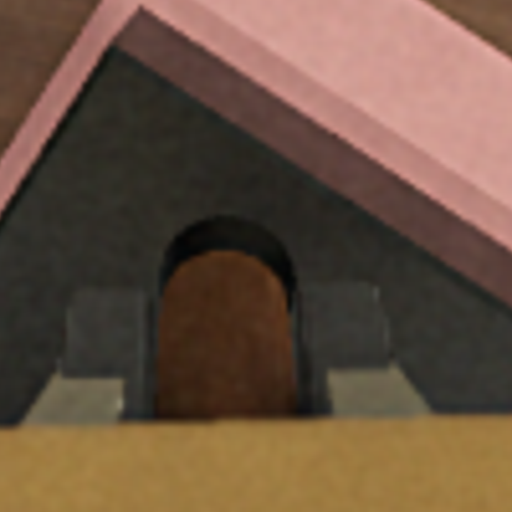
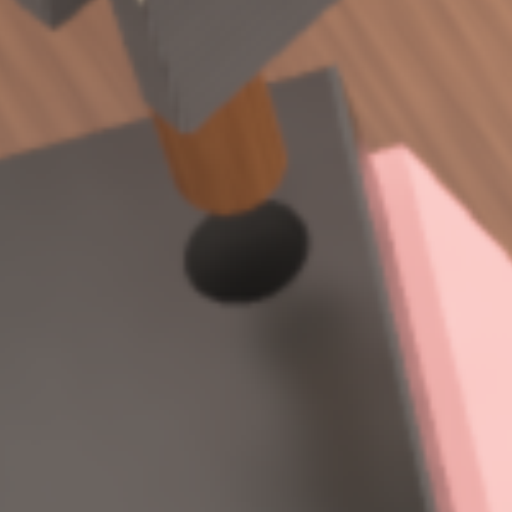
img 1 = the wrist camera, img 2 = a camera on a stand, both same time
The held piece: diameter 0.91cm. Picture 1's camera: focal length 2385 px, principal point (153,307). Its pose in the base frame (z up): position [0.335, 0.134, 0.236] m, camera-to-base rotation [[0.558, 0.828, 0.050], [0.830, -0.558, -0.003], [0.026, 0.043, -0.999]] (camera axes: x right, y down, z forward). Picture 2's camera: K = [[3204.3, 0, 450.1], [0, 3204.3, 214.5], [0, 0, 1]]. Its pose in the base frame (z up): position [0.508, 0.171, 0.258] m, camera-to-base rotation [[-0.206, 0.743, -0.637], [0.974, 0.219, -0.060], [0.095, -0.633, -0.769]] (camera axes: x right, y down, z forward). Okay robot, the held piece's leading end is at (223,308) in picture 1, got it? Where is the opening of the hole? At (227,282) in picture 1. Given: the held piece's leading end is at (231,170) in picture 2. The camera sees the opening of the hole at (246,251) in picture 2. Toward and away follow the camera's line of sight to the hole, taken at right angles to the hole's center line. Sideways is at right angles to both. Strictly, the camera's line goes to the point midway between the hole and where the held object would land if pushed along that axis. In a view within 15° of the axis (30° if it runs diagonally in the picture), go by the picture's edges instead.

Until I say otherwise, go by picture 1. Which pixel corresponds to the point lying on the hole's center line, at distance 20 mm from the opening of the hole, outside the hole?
(196,362)
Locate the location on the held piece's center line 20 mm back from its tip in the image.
(225,395)
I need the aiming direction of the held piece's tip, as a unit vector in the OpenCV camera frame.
[0.02, -0.28, 0.96]
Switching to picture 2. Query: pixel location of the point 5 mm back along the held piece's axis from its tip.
(220,136)
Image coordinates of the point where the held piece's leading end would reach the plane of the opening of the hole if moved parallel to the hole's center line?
(263,247)
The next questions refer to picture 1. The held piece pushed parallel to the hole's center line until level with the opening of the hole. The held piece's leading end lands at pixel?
(238,268)
